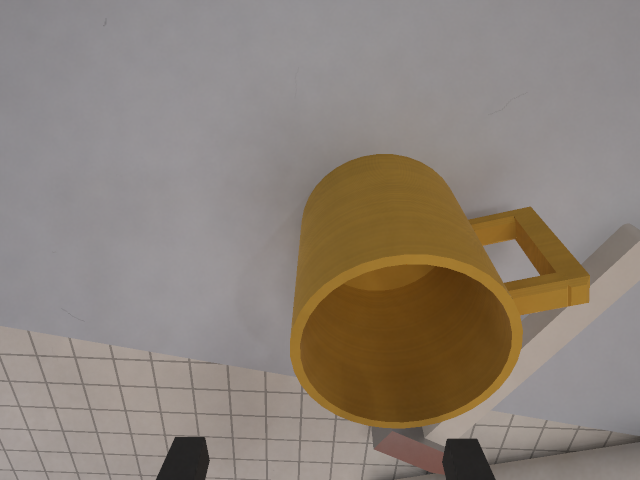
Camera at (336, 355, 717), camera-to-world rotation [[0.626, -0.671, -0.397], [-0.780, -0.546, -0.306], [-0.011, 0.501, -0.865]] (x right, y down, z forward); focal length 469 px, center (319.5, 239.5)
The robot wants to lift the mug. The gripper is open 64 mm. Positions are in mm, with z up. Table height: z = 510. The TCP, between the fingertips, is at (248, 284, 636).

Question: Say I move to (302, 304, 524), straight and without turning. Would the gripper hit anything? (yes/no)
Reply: yes

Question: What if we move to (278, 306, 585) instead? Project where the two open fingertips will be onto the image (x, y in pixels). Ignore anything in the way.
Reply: (234, 239) and (431, 239)

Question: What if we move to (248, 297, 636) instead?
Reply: (164, 431) and (410, 432)

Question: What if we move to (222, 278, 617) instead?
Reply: (194, 447) and (387, 448)
